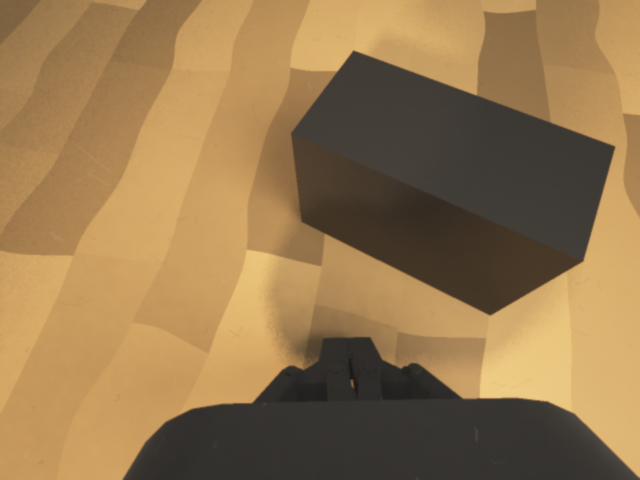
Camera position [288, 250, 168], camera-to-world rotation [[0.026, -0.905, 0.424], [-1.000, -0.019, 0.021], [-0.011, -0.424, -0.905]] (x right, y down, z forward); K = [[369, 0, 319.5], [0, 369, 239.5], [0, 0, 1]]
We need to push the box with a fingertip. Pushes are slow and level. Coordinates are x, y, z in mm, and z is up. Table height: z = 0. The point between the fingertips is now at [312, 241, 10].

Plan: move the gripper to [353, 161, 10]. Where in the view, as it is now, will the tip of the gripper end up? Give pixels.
[520, 260]

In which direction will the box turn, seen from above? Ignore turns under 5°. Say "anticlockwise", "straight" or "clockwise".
anticlockwise

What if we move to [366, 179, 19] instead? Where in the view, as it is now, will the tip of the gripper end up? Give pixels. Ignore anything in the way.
[485, 225]

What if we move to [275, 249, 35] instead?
[328, 458]

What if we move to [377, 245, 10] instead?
[339, 211]

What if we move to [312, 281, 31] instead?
[240, 336]
